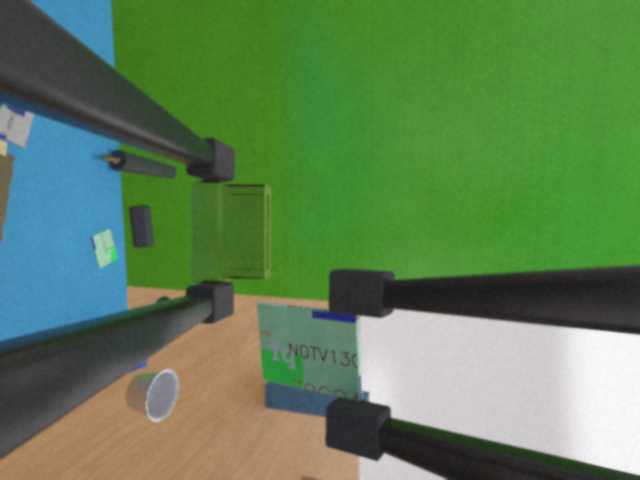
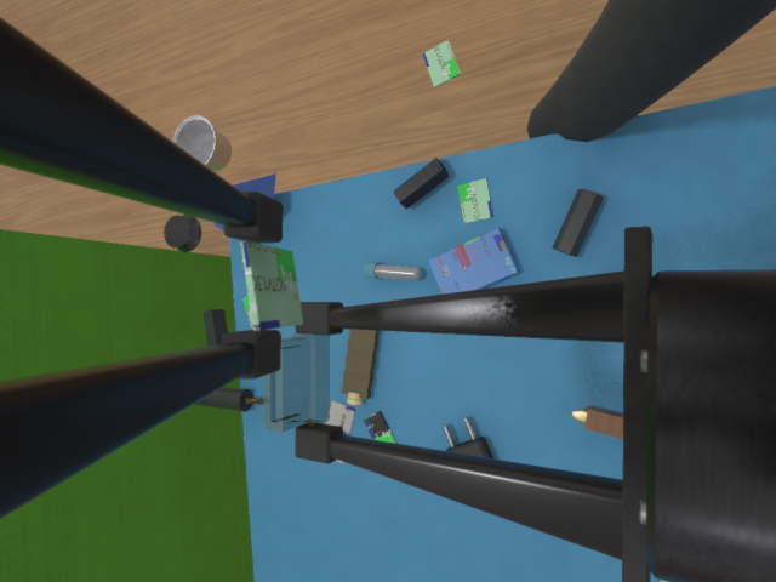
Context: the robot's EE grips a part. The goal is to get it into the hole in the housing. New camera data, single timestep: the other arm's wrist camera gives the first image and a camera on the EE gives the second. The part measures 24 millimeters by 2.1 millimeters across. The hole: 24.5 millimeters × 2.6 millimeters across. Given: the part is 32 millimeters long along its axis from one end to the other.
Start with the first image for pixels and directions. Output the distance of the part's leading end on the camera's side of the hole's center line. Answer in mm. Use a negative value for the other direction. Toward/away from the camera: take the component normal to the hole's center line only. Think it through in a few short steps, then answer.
The first image: leading end at (261, 340), hole at (267, 231)
The second image: leading end at (295, 288), hole at (273, 385)
Let g be the gap along the axis, d the offset away from the first image's camera, and s the offset downward in the first image
s ≈ 34.1 mm
In the first image it looks -1.8 mm out along the axis: 0.97 g + 0.23 d - 0.03 s = -1.8
In the second image it looks -12.3 mm out along the axis: 0.73 g + 0.64 d - 0.24 s = -12.3
Solving: g = 1.0 mm, d = -7.6 mm
So: 7.6
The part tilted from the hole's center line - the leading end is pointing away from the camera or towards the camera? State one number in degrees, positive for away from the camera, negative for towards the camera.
22
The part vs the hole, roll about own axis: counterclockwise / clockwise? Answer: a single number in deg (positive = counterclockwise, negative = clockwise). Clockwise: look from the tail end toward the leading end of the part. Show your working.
Across its leading end, its midline runs from (258, 302) to (264, 378)
Matched to the hole, that would run from (262, 301) to (260, 380)
So it's rolled about 10° counterclockwise
So: 10
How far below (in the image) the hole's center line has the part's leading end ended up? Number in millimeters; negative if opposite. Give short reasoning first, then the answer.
Leading end at (261, 340), hole at (267, 231)
Gap along the axis ≈ 1.0 mm
Pushed straight in, it lands at (258, 340)
Its miss has a component of 109.0 px down in the image
Scale that way ≈ 3.2 px/mm
Offset = 109.0 / 3.2 = 34.1 mm
So: 34.1
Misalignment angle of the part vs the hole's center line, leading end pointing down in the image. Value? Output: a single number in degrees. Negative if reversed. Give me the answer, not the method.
-3
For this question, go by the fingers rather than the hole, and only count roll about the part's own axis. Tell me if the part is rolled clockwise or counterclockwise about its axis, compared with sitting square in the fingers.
Counterclockwise
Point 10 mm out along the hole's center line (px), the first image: (297, 231)
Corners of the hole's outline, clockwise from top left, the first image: (266, 193), (268, 194), (268, 268), (266, 269)
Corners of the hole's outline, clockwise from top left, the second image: (270, 349), (276, 349), (275, 422), (270, 421)
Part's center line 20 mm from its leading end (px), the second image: (269, 286)
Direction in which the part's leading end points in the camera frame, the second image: [0.19, 0.01, 0.98]
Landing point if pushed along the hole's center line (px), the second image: (297, 288)
